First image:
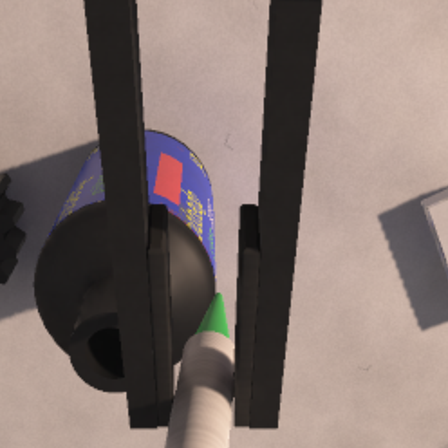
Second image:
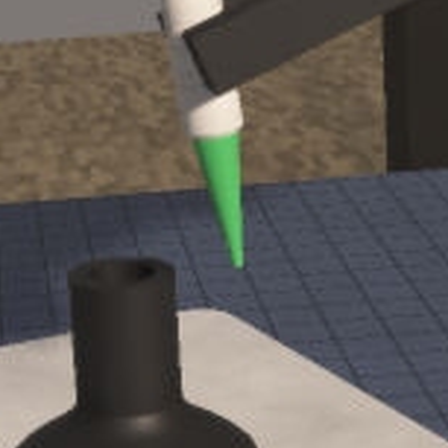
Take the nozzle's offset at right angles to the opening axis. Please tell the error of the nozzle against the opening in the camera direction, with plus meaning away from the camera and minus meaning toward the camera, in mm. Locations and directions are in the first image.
-17.3 mm
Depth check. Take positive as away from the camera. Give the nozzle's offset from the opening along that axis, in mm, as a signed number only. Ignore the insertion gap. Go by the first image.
-17.3
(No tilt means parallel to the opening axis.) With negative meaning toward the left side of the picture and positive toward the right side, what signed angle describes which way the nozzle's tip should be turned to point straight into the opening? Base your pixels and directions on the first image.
-4°
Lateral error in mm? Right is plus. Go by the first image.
20.0 mm
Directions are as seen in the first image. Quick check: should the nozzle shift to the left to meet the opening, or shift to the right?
It should shift to the left.
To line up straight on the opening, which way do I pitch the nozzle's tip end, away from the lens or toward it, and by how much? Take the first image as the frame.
Away from the lens, 6°
